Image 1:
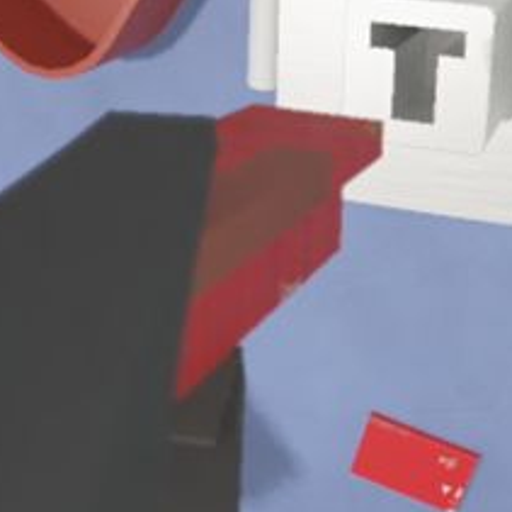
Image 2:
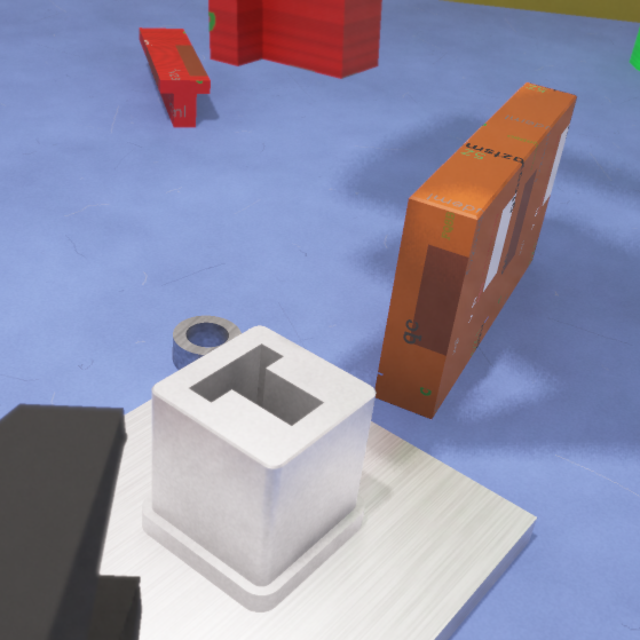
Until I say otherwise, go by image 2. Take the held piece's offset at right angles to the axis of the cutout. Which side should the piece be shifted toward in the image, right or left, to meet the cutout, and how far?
Left, 1.4 mm

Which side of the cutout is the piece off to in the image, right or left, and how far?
Right, 1.4 mm

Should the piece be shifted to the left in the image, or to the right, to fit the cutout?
It should be shifted to the left.

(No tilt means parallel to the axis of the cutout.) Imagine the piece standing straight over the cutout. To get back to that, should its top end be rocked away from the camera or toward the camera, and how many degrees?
Toward the camera, 3 degrees.

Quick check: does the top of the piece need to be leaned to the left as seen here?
No.

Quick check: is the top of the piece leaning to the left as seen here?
Yes.

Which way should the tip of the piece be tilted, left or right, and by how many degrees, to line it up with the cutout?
Left, 4 degrees
